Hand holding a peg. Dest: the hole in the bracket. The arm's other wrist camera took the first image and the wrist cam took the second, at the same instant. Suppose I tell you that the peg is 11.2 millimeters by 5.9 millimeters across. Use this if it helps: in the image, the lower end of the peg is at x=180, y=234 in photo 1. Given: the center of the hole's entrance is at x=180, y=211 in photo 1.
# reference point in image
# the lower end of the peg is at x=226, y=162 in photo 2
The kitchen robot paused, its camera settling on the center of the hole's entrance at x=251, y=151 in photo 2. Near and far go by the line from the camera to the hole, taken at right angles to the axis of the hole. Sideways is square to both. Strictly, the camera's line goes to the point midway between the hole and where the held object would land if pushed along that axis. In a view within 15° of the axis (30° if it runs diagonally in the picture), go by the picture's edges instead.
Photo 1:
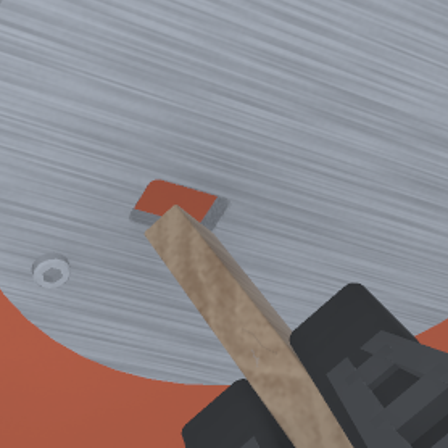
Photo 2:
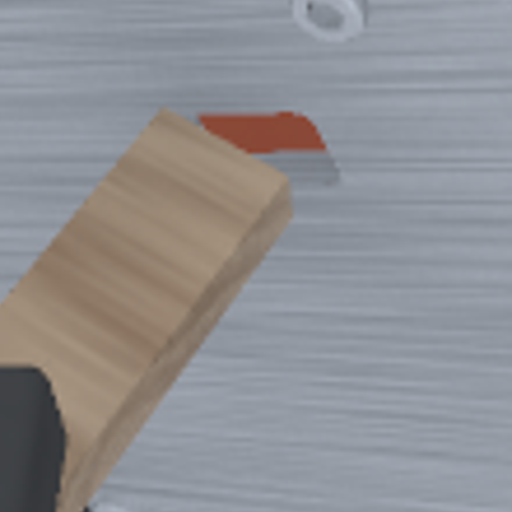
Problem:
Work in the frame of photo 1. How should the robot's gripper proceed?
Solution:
Swing the peg's back end 10° to the left and 10° nearer to the camera, pivoting on its tip. Roll it 24° anticlockwise, as seen from its back end. Move the peg 1 mm to the right and 1 mm nearer to the camera. Then push it straight in.
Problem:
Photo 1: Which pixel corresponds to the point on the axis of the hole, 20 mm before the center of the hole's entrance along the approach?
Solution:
x=233, y=320
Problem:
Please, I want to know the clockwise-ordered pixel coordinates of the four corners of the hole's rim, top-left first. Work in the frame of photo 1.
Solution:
x=153, y=178, x=232, y=201, x=205, y=242, x=127, y=220
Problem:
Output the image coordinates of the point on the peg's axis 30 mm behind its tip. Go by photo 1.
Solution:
x=323, y=424
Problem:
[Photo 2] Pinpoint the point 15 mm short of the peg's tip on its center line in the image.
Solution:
x=94, y=334
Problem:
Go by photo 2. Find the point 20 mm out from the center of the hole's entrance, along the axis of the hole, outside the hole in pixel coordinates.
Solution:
x=130, y=389
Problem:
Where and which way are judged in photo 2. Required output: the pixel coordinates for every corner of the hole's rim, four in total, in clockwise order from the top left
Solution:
x=160, y=116, x=306, y=114, x=344, y=187, x=200, y=186
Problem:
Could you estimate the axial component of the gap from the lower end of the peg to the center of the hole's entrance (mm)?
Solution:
3 mm
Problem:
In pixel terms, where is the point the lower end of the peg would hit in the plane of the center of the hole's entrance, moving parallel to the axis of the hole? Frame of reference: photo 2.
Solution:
x=241, y=134
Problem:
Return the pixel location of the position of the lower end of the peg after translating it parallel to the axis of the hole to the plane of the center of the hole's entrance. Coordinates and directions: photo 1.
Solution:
x=173, y=221
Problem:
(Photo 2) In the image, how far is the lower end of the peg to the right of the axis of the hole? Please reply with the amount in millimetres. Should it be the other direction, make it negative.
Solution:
-1
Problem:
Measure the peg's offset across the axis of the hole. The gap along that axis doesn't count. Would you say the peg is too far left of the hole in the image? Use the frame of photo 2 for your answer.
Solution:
Yes
